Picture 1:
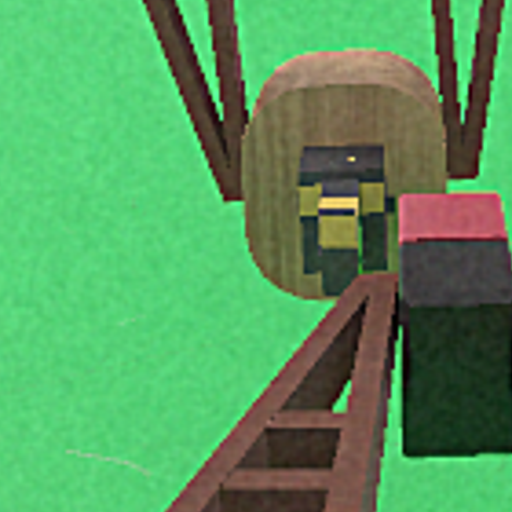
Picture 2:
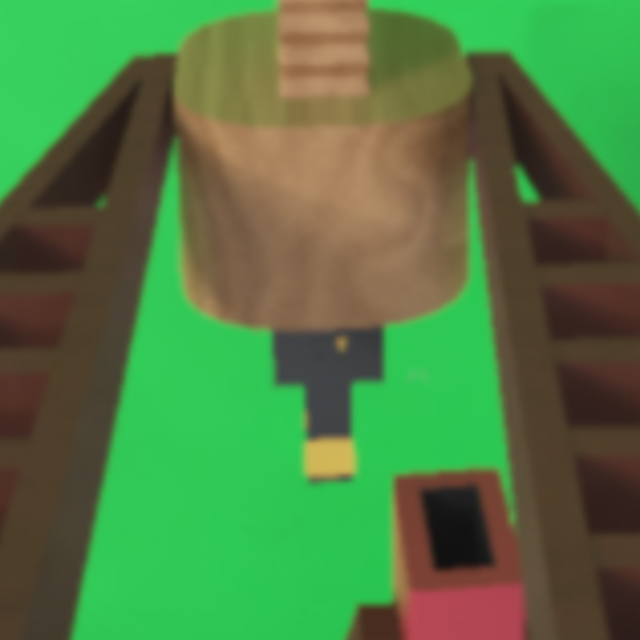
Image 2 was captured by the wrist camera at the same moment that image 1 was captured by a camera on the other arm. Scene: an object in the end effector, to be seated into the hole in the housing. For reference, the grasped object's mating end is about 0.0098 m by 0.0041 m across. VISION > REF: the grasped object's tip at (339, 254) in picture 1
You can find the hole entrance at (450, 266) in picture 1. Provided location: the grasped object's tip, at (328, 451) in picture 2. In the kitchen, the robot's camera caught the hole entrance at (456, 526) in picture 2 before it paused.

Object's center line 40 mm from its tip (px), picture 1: (350, 145)
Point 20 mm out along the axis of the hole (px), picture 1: (443, 195)
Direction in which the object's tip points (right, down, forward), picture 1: [0.07, 0.24, -0.97]
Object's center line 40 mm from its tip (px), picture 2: (321, 32)
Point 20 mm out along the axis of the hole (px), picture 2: (458, 335)
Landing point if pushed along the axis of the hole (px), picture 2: (329, 523)
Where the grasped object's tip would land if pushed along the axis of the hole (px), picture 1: (337, 285)
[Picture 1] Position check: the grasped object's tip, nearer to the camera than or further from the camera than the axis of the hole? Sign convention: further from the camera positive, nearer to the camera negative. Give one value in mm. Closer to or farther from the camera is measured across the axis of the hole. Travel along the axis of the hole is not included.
2
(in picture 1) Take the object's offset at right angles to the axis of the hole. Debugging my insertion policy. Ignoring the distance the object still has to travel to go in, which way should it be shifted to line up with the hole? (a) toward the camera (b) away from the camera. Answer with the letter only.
a
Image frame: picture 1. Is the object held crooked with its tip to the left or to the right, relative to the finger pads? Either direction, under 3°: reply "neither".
neither
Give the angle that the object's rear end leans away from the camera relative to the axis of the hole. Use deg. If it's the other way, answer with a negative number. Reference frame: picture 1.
3
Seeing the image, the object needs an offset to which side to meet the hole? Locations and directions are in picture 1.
The right
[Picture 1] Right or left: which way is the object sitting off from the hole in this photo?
left
